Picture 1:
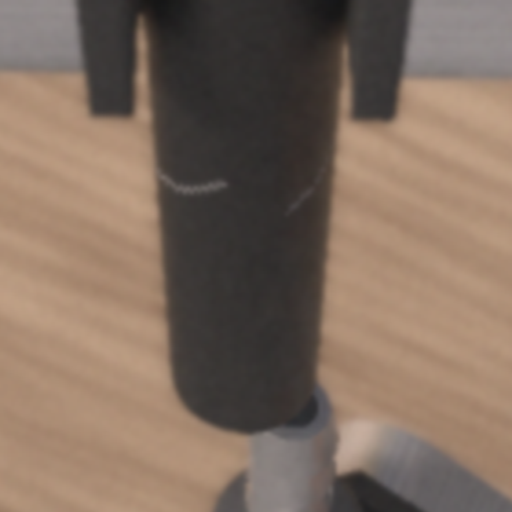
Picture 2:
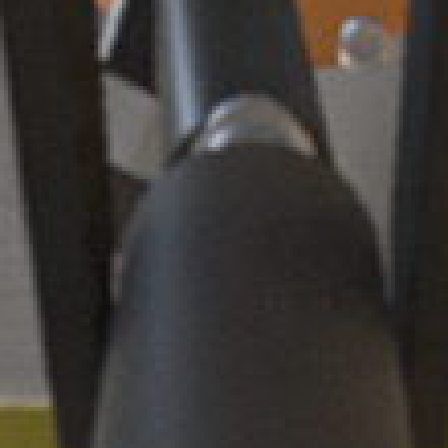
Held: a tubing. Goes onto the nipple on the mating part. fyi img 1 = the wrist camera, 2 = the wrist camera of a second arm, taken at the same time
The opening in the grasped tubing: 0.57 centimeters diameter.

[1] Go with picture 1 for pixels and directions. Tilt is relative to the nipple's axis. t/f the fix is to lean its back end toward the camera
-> false
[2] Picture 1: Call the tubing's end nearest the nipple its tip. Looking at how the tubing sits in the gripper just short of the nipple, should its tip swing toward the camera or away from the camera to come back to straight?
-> Its tip should swing 3° toward the camera.
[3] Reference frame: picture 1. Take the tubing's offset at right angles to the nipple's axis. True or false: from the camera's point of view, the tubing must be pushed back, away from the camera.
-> False
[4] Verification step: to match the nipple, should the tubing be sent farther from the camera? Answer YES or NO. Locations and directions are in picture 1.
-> NO
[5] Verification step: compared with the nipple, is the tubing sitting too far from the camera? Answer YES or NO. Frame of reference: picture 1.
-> YES
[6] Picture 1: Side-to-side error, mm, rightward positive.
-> -3 mm
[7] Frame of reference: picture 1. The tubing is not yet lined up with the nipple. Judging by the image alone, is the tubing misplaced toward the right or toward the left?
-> Toward the left
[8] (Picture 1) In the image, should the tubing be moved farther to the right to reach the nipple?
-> Yes
